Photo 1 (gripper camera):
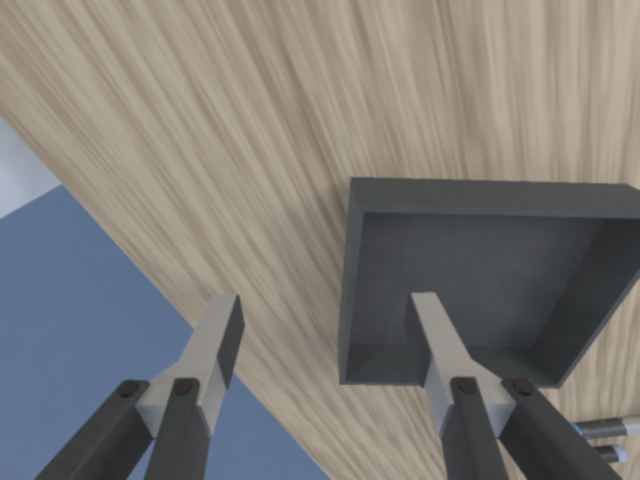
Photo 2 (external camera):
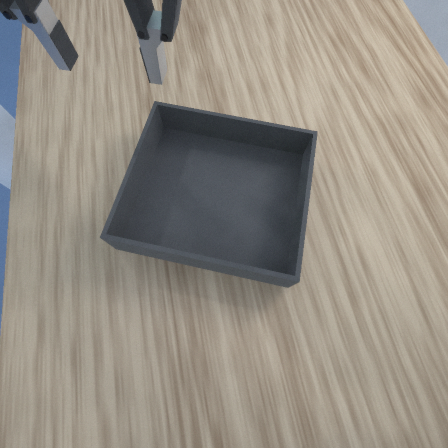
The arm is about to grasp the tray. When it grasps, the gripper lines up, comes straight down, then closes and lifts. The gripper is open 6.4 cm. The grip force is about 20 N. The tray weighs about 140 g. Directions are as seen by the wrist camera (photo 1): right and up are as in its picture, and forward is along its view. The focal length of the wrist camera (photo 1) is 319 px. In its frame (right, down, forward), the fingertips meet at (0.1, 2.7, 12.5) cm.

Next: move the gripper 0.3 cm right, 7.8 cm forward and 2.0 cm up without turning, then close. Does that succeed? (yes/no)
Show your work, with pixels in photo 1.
Open fingertips: (277, 252) and (377, 251)
Their height above the table: 1.1 cm
Way in: clear.
The fingers overlap it by 2.6 cm from their tips.
Width at the pads: 0.3 cm
Once gripped, the pads press on it head-on.
Weight: about 140 g
Center of mass: (463, 287), 8.5 cm horizontally from the middle of where it's gripped
The pads can hold that.
Answer: yes

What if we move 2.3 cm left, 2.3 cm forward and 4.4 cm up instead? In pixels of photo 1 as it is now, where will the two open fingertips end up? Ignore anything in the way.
(204, 205) and (342, 204)

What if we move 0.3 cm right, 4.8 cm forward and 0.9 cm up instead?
(269, 273) and (387, 272)

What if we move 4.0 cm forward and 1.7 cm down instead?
(261, 325) and (384, 324)

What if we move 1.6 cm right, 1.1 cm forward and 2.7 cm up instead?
(285, 241) and (435, 240)

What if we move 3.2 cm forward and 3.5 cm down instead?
(258, 366) and (388, 366)

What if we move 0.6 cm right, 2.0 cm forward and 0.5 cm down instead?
(265, 312) and (406, 311)

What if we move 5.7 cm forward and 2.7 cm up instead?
(266, 241) and (378, 240)
